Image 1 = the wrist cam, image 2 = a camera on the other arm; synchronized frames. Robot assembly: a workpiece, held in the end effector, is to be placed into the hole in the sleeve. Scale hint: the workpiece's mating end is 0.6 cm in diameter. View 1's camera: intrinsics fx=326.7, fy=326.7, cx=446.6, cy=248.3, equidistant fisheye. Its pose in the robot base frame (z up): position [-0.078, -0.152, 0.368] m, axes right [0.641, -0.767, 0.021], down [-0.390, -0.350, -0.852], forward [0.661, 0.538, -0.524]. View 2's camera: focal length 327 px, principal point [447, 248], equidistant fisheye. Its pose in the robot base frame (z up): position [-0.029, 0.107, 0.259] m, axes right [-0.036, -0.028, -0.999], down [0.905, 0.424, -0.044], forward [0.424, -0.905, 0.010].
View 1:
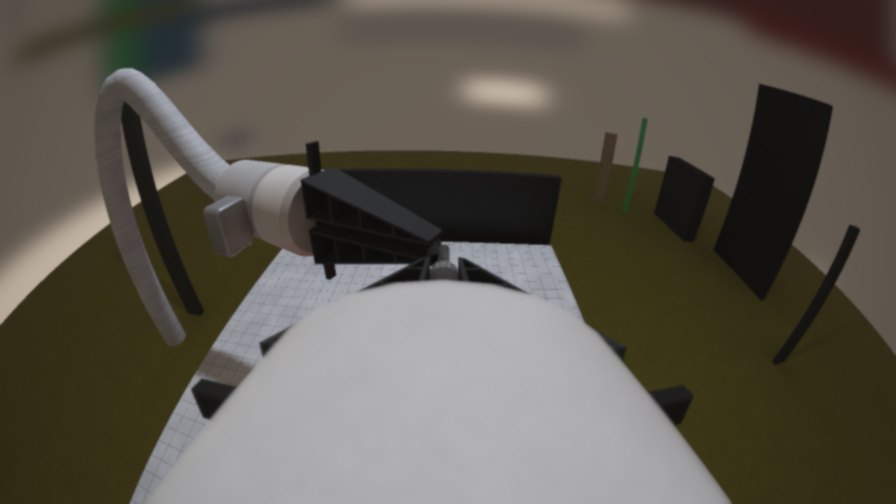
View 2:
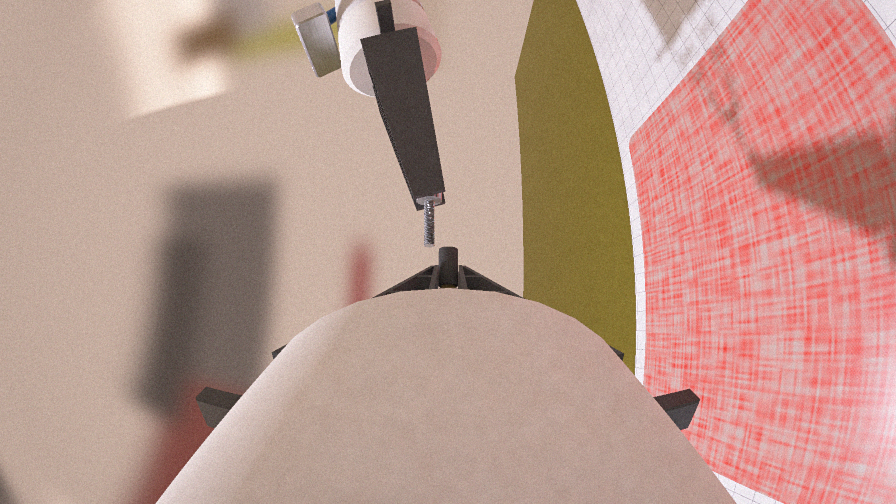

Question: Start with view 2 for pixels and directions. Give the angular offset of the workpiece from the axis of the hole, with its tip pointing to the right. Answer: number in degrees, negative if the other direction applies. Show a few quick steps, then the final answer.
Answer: Tip at [429, 246]
20 mm back along its center line: [429, 210]
If it were straight, that would be at [430, 212]
The difference has a component of 1.0 px to the left
At about 1.81 px/mm, that's 1.0 / 1.81 = 0.6 mm
Its rear end leans asin(0.6 / 20) = 2° that way, so its tip points to the right
Answer: 2

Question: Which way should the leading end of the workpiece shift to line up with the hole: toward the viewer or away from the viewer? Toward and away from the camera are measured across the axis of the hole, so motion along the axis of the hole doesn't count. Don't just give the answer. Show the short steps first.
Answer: View 2: tip at [429, 246], hole at [448, 249]
View 1: tip at [444, 248], hole at [436, 260]
Let g be the gap along the axis, d the offset away from view 2's camera, and s the offset to the right in view 2
s ≈ -9.9 mm
In view 2 it looks 1.9 mm out along the axis: 0.94 g - 0.34 d - 0.01 s = 1.9
In view 1 it looks 5.5 mm across the axis (right is positive): 1.0 d - 0.09 s = 5.5
Solving: g = 3.6 mm, d = 4.6 mm
Answer: toward

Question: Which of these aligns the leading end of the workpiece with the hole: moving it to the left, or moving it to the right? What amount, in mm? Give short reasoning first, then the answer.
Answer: Tip at [429, 246], hole at [448, 249]
Gap along the axis ≈ 3.6 mm
Pushed straight in, it lands at [429, 252]
Its miss has a component of 19.1 px to the left
Scale that way ≈ 1.92 px/mm
Offset = 19.1 / 1.92 = 9.9 mm
Answer: 9.9 mm right

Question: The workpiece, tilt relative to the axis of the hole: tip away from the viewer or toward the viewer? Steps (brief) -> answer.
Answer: Tip at [429, 246]
20 mm back along its center line: [429, 210]
If it were straight, that would be at [430, 212]
The difference has a component of 1.5 px toward the viewer
At about 0.81 px/mm, that's 1.5 / 0.81 = 1.9 mm
Its rear end leans asin(1.9 / 20) = 5° that way, so its tip points away from the viewer
Answer: away

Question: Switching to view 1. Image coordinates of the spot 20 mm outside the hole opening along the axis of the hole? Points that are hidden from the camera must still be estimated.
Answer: [438, 279]

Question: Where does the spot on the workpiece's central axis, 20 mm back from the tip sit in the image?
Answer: [444, 266]

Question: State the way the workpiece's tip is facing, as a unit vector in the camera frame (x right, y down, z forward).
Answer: [0.00, -0.47, 0.88]

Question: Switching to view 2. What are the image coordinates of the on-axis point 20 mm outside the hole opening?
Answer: [448, 214]

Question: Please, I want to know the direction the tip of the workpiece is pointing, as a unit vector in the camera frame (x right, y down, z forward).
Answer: [0.02, 0.97, -0.26]

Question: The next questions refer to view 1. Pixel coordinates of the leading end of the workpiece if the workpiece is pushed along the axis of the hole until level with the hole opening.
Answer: [443, 245]
